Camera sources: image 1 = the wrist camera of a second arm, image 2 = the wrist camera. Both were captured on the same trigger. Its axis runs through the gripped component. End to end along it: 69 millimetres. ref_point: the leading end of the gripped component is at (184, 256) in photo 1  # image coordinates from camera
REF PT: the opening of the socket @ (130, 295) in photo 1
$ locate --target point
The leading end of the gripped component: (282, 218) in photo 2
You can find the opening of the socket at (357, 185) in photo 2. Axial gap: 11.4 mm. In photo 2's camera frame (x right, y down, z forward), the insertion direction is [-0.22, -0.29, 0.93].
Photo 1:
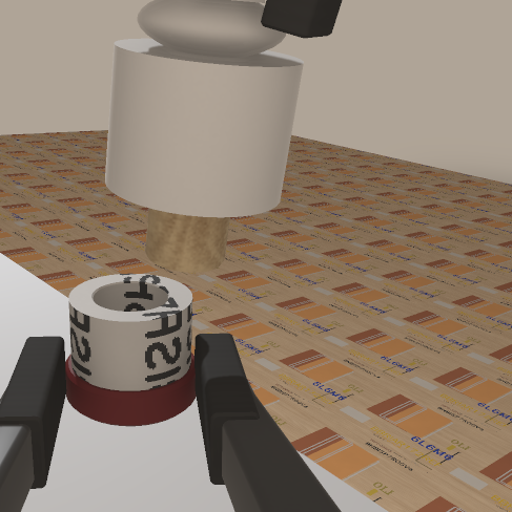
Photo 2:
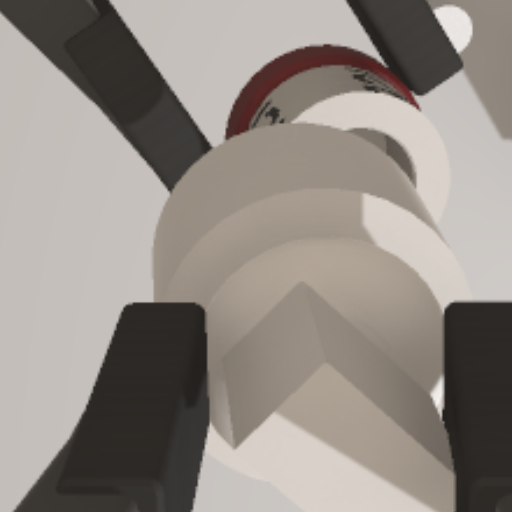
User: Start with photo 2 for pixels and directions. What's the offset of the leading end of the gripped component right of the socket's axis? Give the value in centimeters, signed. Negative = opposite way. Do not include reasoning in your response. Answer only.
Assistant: -1.31
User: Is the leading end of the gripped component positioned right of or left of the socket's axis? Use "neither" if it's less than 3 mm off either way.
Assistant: left
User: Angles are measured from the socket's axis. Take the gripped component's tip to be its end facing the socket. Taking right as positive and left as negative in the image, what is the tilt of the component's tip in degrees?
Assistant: 6°
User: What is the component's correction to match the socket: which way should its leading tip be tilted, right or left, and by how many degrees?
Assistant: Left, 6 degrees
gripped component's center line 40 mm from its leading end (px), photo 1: (208, 54)
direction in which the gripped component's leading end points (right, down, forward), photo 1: [-0.09, 0.92, 0.39]
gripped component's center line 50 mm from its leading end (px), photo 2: (328, 379)
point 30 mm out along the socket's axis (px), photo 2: (417, 259)
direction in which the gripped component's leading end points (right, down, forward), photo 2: [-0.12, -0.29, 0.95]
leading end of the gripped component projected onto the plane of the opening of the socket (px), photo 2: (265, 192)
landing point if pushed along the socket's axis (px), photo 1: (183, 308)
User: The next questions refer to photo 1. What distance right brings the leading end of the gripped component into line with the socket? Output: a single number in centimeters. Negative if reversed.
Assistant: -1.12
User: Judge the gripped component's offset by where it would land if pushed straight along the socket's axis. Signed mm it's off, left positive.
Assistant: -11.2 mm
